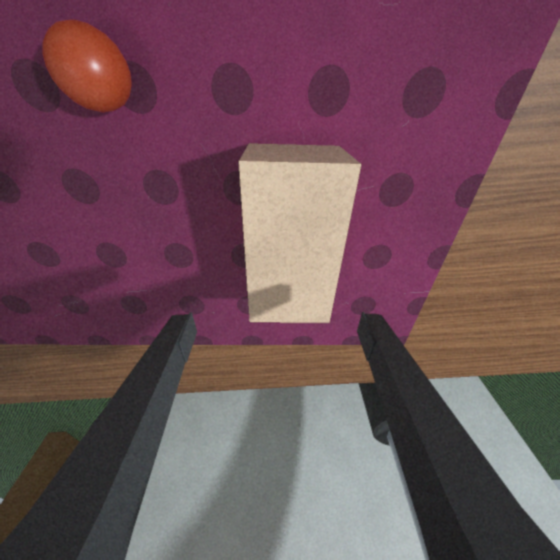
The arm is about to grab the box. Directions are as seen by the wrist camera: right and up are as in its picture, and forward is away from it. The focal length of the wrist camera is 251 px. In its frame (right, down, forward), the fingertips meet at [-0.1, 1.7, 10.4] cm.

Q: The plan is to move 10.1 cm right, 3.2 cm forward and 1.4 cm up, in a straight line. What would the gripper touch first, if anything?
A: Nothing

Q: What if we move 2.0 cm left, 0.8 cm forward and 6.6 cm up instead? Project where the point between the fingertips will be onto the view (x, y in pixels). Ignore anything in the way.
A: [232, 169]

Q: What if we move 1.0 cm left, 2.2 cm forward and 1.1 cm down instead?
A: [258, 336]
